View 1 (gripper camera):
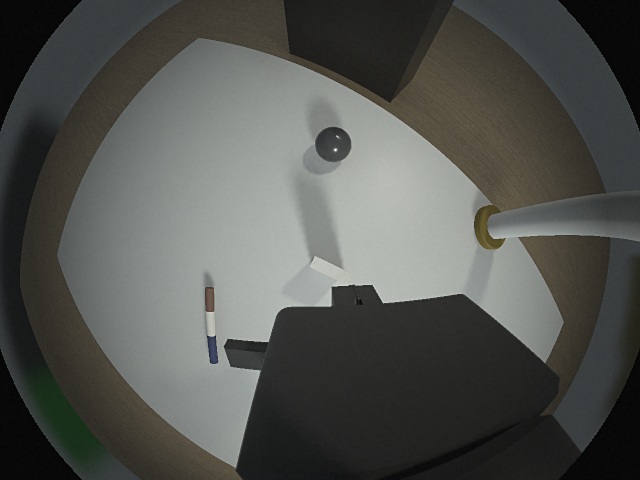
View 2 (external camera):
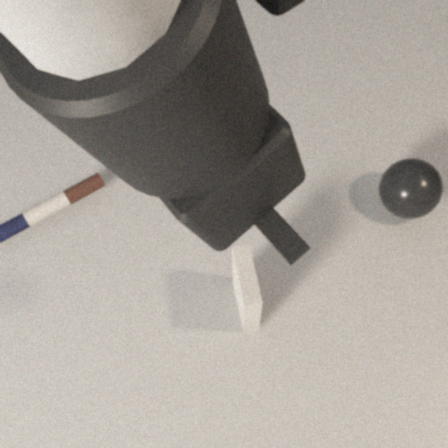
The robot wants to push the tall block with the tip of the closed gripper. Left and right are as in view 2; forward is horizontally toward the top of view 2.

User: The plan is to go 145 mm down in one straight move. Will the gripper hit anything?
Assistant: Yes
